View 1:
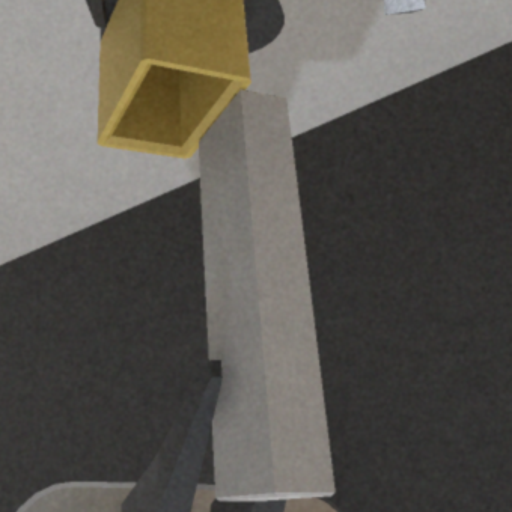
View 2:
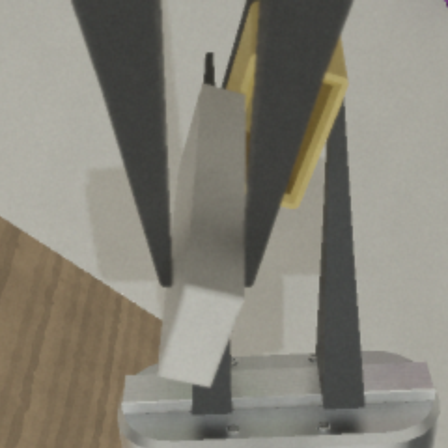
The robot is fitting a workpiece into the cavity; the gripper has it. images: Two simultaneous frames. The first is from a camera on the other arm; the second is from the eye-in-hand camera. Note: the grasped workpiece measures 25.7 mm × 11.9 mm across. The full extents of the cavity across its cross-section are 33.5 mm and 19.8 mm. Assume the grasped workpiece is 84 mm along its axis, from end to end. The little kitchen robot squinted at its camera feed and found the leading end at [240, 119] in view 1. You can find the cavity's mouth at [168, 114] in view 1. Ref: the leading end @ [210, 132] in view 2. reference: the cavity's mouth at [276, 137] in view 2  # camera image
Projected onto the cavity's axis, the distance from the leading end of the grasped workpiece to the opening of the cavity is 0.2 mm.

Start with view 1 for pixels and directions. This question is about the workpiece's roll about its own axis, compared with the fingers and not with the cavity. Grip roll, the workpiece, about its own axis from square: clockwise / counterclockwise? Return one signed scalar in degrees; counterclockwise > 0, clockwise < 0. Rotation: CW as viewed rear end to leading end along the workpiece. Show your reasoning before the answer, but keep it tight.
Across its leading end, its midline runs from [220, 116] to [259, 123]
Square in the fingers, that would run from [218, 119] to [261, 120]
So it's rolled about 15° clockwise
=> -15

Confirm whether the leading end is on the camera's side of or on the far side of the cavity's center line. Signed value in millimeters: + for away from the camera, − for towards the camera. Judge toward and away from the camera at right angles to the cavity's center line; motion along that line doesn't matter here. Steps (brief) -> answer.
View 1: leading end at [240, 119], cavity at [168, 114]
View 2: leading end at [210, 132], cavity at [276, 137]
Let g be the gap along the axis, d the offset away from view 1's camera, and s the offset to the right in view 1
s ≈ 17.4 mm
In view 1 it looks 1.7 mm out along the axis: 0.85 g + 0.53 d - 0.03 s = 1.7
In view 2 it looks -2.4 mm out along the axis: 0.48 g - 0.88 d + 0.06 s = -2.4
Solving: g = 0.1 mm, d = 4.0 mm
=> 4.0

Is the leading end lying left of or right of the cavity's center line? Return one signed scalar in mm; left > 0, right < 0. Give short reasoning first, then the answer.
Leading end at [240, 119], cavity at [168, 114]
Gap along the axis ≈ 0.2 mm
Pushed straight in, it lands at [240, 119]
Its miss has a component of 70.8 px right
Scale that way ≈ 4.06 px/mm
Offset = 70.8 / 4.06 = 17.4 mm
=> -17.4

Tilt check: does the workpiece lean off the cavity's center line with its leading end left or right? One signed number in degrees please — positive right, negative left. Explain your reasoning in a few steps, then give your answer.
Leading end at [240, 119]
50 mm back along its center line: [256, 319]
If it were straight, that would be at [257, 319]
The difference has a component of 0.8 px left
At about 4.7 px/mm, that's 0.8 / 4.7 = 0.2 mm
Its rear end leans asin(0.2 / 50) = 0° that way
=> 0

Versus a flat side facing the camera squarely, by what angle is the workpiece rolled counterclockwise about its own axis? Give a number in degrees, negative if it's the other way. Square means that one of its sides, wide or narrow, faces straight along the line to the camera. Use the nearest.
-28
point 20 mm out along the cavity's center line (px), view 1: [171, 188]
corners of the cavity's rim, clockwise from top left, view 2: [260, 67], [333, 88], [290, 198], [224, 181]
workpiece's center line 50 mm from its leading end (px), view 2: [204, 241]
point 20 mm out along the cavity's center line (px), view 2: [277, 176]
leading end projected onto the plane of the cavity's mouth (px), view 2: [210, 132]
